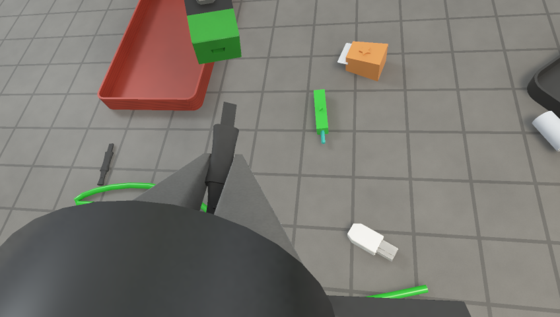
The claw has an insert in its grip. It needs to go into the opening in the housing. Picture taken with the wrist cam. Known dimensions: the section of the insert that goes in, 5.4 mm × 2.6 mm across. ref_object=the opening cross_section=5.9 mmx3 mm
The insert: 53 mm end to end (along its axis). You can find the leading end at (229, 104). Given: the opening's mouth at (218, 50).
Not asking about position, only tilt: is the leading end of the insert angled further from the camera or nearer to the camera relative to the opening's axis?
further

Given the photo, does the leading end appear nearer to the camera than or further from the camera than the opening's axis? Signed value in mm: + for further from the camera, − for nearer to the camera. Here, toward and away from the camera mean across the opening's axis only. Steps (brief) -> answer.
Leading end at (229, 104), opening at (218, 50)
Gap along the axis ≈ 22.2 mm
Pushed straight in, it lands at (219, 57)
Its miss has a component of 6.6 px further from the camera
Scale that way ≈ 1.39 px/mm
Offset = 6.6 / 1.39 = 4.7 mm
Answer: +4.7

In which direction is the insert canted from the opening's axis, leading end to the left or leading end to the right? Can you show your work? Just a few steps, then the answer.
Leading end at (229, 104)
30 mm back along its center line: (220, 171)
If it were straight, that would be at (244, 175)
The difference has a component of 21.8 px to the left
At about 2.71 px/mm, that's 21.8 / 2.71 = 8.0 mm
Its back end leans asin(8.0 / 30) = 15° that way, so its leading end points to the right
Answer: right
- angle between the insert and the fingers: 29 degrees
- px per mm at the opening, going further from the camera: 1.4
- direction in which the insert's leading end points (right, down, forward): [0.04, -0.87, 0.49]
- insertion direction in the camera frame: [-0.22, -0.94, 0.26]
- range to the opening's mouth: 15.3 cm
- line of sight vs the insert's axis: 53 degrees
